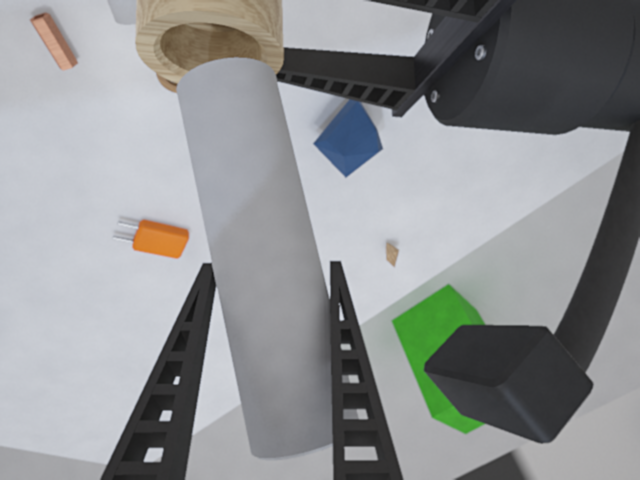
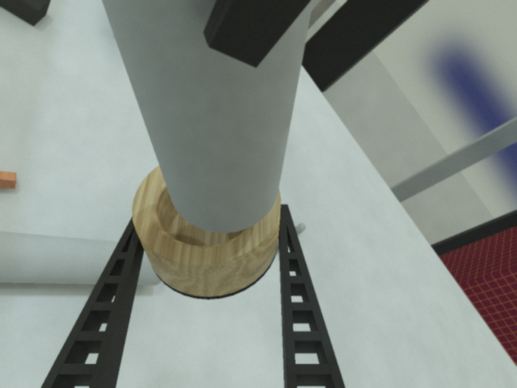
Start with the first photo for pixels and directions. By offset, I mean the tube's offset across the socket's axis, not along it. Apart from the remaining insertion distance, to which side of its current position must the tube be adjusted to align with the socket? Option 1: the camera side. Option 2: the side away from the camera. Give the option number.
2

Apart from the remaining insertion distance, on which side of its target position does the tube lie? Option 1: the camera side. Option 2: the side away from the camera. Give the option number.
1

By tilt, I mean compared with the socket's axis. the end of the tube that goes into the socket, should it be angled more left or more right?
right

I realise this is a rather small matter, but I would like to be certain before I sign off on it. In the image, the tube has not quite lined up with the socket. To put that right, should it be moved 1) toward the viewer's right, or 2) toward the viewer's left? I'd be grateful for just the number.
2

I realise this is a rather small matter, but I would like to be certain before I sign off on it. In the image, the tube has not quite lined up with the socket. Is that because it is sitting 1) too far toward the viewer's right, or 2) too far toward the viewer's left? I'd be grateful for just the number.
1
